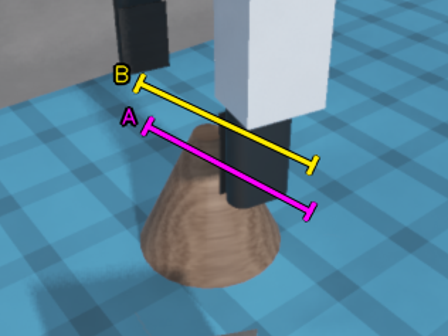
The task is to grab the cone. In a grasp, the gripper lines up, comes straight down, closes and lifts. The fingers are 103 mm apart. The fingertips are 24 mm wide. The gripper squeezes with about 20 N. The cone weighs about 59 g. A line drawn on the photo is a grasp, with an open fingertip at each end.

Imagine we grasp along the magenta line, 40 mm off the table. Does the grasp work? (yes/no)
yes
